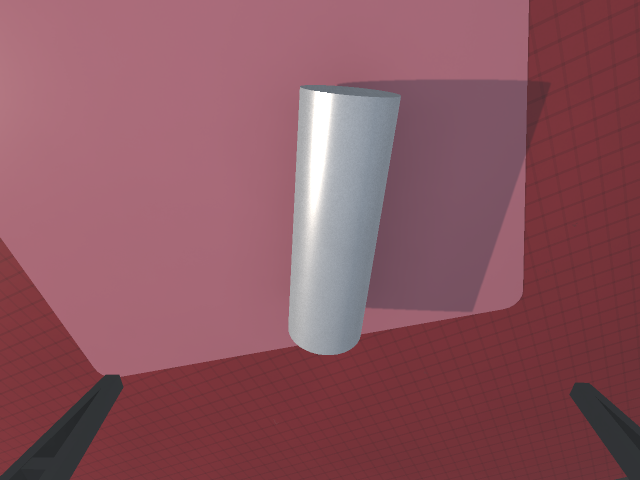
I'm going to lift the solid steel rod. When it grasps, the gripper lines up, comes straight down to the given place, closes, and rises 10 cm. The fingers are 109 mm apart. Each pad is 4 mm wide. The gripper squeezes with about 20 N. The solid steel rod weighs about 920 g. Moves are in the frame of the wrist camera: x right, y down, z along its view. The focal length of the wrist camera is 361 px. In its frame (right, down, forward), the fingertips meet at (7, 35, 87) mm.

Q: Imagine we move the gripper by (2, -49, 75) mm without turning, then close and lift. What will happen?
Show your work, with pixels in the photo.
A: Open fingertips: (217, 206) and (458, 210)
Their height above the table: 9 mm
Way in: clear.
The fingers overlap it by 27 mm from their tips.
Width at the pads: 37 mm
Once gripped, the pads press on it head-on.
Weight: about 920 g
Center of mass: (335, 228), 6 mm horizontally from the middle of where it's gripped
The pads can hold that.
Answer: It's held firmly, and lifts cleanly.
